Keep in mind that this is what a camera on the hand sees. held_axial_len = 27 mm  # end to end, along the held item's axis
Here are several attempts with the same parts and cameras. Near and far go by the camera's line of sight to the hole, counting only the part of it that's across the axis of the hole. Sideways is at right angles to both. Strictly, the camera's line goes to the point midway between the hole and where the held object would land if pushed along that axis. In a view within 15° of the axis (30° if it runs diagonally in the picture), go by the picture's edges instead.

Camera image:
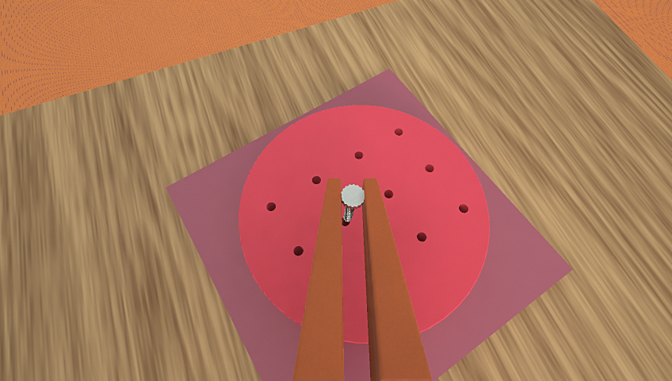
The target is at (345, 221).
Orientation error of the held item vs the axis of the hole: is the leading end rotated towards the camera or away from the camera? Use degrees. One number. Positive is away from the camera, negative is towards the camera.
-0.6
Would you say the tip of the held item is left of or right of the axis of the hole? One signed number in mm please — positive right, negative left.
1
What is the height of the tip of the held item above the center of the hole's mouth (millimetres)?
7 mm

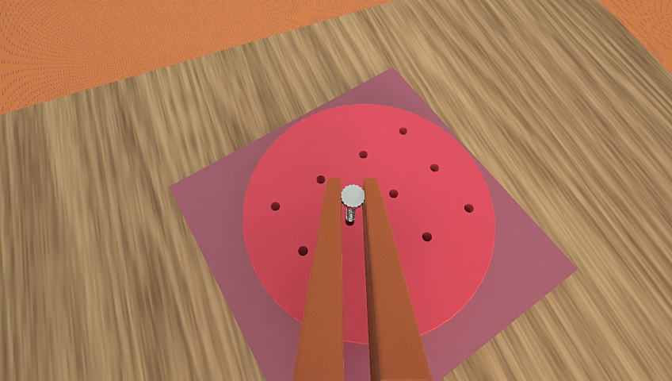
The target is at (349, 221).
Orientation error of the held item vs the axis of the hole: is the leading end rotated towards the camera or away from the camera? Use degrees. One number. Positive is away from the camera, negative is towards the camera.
0.0
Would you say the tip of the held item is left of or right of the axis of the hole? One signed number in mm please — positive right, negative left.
0
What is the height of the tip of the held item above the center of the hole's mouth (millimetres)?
6 mm

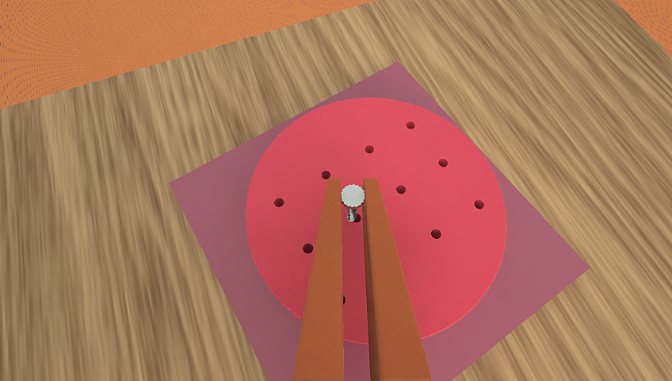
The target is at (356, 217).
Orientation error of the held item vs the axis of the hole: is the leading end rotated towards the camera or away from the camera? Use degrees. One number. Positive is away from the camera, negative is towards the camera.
-0.2
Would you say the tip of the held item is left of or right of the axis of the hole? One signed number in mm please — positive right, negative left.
-2
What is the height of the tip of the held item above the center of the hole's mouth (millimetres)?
0 mm

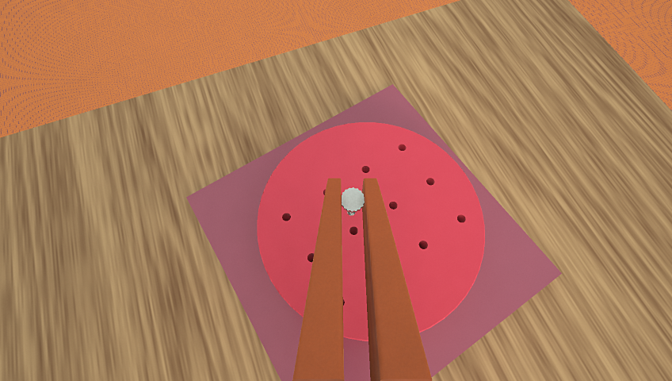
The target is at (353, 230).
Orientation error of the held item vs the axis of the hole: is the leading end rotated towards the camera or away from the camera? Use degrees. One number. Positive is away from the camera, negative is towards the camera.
9.1
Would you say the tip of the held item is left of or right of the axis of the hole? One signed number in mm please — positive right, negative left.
-3
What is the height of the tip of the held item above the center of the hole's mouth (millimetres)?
24 mm

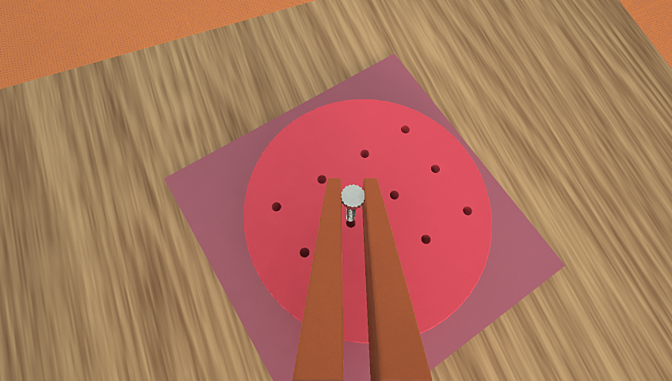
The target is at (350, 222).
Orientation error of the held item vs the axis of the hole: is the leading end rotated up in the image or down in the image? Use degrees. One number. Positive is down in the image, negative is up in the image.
6.0
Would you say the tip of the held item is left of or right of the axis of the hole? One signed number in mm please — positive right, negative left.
-1
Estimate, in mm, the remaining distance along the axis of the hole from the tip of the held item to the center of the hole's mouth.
Hard to tell when looking along the axis: about 4 to 22 mm. A side view would help.

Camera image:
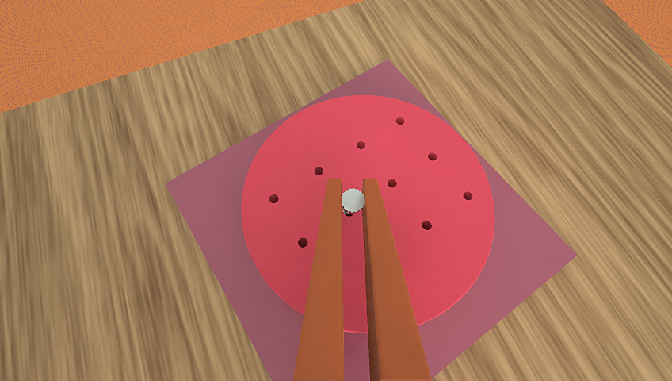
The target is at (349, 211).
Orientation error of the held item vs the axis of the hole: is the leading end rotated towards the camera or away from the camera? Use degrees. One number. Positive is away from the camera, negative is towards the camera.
10.8
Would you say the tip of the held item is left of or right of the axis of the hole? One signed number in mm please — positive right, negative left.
-1
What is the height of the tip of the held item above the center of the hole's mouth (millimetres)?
2 mm

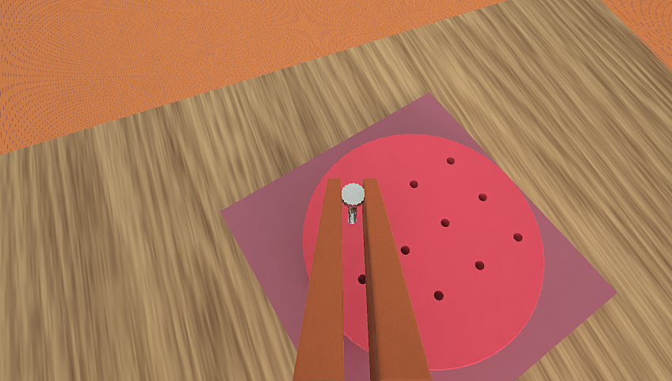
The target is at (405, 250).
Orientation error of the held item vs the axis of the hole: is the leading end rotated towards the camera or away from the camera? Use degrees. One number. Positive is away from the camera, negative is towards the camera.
-3.1
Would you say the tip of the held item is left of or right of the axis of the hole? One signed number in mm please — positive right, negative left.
-29
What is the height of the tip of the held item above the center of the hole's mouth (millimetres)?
20 mm

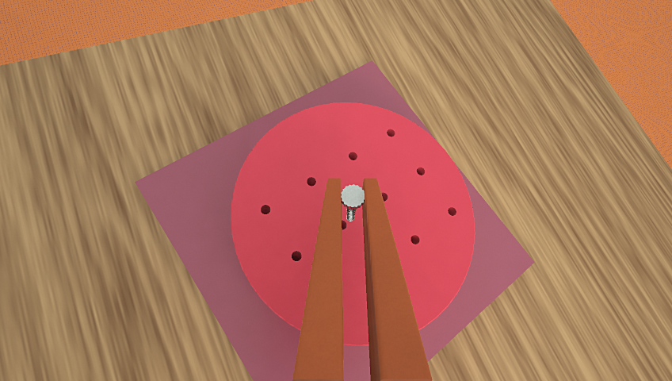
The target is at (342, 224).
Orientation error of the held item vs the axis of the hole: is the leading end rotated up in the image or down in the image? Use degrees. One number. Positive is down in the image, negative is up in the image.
4.2
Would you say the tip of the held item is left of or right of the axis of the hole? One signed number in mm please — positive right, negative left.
3
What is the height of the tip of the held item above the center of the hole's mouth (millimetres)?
7 mm
